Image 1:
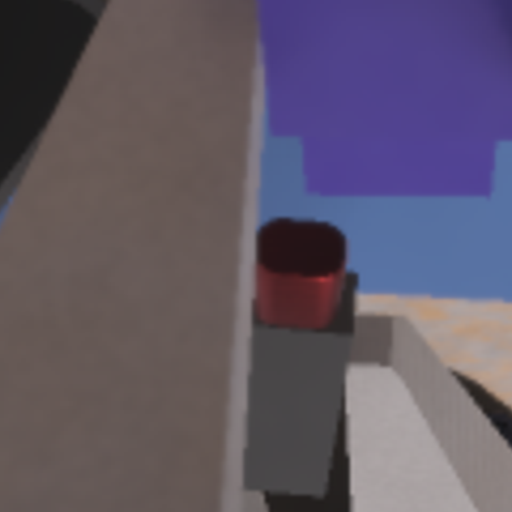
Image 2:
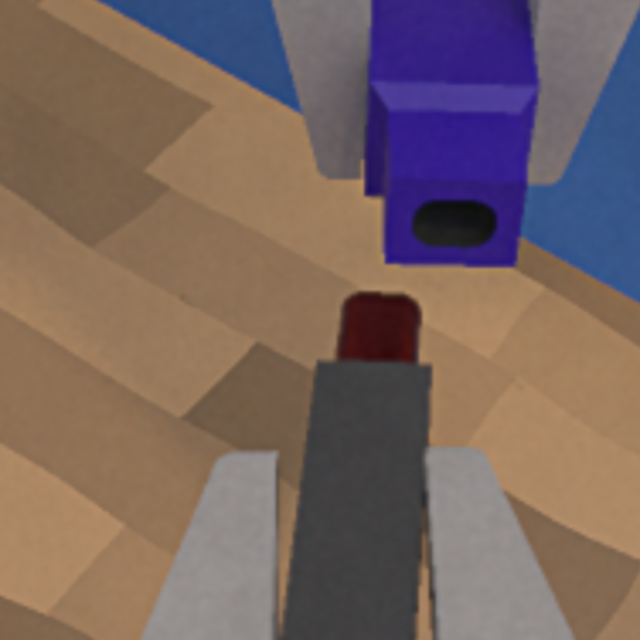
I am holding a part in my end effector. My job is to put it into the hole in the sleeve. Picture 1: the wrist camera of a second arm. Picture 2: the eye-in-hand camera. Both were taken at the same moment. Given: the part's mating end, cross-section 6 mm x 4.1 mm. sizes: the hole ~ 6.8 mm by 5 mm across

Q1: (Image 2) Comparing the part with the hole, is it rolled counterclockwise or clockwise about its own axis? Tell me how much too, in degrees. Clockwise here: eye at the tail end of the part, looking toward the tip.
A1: counterclockwise, 3°
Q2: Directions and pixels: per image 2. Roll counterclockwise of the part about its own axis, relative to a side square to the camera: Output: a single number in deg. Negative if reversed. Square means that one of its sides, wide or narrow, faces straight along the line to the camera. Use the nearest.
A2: 4
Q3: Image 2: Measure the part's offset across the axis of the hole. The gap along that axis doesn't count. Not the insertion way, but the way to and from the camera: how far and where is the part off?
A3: 2.7 mm too close to the camera
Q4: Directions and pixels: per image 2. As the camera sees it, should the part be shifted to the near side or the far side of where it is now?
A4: the far side
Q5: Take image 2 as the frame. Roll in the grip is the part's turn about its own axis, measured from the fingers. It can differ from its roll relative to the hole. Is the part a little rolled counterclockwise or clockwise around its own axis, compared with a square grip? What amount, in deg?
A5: 0°
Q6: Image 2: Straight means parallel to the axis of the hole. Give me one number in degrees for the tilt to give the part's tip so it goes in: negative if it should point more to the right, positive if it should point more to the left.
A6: +4°
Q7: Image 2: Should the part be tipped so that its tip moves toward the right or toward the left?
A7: Its tip should move toward the left.
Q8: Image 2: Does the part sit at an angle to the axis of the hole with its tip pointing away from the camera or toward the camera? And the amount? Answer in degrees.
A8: away, 2°
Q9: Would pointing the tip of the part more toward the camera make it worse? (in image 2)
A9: No
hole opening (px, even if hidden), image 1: [399, 127]
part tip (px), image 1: [301, 247]
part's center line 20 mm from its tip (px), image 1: [287, 367]
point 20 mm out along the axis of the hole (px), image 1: [397, 262]
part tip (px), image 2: [381, 312]
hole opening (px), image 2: [454, 224]
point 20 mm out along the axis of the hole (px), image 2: [466, 403]
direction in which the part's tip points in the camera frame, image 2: [0.08, -0.74, 0.67]
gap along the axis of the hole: 12.9 mm
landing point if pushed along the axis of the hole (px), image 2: [379, 201]
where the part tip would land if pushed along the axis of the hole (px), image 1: [294, 158]
